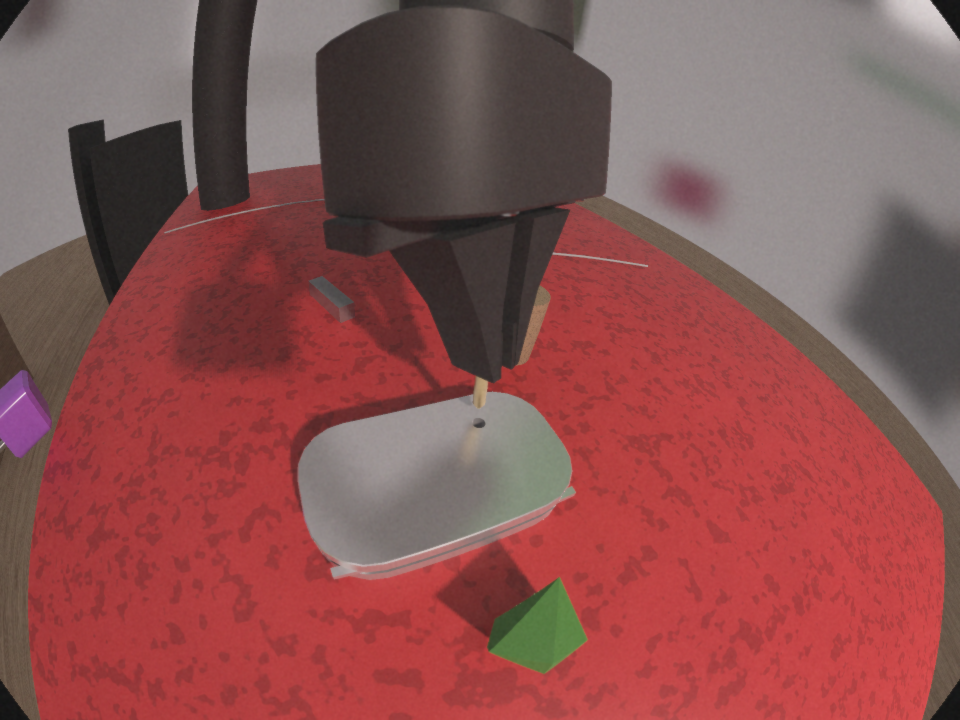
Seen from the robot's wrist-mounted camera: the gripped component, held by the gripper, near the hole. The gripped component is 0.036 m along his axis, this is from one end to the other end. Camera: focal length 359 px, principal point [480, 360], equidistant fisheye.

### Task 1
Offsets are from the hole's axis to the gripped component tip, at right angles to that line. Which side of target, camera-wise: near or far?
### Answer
Far.
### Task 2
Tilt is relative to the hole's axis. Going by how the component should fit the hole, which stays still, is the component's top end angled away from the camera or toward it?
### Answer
The top end is angled 6 degrees toward the camera.
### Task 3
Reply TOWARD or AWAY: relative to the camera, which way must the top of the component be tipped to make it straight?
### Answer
AWAY
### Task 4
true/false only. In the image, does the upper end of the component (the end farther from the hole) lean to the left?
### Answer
true
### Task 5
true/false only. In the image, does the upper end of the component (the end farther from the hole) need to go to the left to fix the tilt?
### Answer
false
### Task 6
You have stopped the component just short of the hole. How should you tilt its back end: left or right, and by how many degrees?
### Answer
Right, 3°
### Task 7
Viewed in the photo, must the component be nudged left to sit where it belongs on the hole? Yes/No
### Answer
No
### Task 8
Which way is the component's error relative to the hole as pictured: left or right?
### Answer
Left
